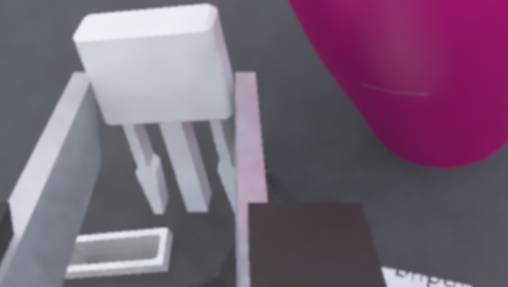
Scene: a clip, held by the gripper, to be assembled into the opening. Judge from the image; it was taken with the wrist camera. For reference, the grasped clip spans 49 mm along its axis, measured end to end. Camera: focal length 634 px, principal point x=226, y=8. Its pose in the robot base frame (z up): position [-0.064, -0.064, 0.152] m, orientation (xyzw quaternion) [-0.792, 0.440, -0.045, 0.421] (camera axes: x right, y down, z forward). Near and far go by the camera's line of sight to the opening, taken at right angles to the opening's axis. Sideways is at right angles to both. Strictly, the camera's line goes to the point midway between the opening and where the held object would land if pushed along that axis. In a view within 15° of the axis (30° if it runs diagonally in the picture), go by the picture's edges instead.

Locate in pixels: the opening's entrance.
x=111, y=250

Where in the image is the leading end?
x=200, y=203

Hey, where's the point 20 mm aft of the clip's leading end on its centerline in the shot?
x=179, y=137

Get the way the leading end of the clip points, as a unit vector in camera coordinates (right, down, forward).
[0.19, 0.84, 0.51]

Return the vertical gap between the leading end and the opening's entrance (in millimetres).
1.9

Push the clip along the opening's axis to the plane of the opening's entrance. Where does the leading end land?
x=203, y=208

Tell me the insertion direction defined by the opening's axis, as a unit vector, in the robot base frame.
[0.00, 0.00, -1.00]

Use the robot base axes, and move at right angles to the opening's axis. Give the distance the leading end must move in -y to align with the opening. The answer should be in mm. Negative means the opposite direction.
-12.1

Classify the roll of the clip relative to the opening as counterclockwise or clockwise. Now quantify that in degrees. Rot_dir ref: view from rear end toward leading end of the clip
1° clockwise

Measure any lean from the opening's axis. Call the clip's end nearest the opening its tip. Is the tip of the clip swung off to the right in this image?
No.

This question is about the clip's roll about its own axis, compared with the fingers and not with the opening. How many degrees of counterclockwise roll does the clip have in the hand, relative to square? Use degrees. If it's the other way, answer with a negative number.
-8

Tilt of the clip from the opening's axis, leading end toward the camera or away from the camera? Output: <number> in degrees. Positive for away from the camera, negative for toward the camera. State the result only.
-5
